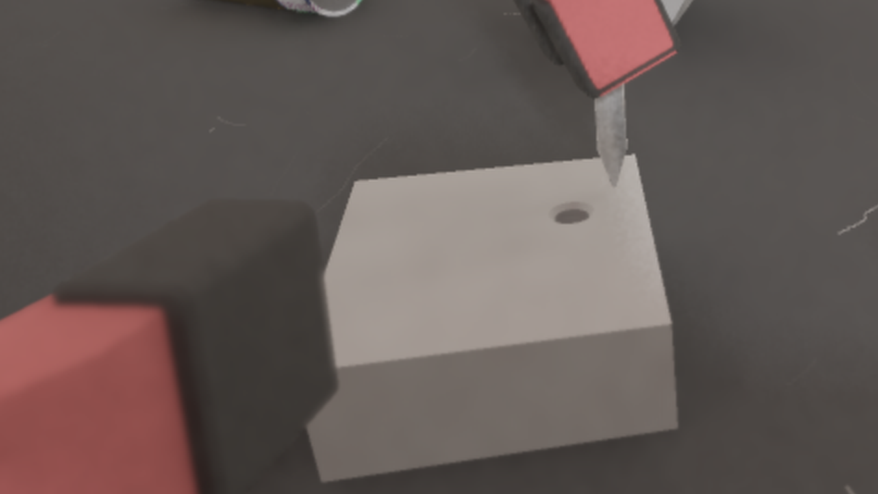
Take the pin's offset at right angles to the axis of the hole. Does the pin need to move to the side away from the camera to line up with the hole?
No
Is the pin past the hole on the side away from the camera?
Yes
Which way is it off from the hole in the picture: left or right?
Right
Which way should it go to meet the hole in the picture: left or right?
Left
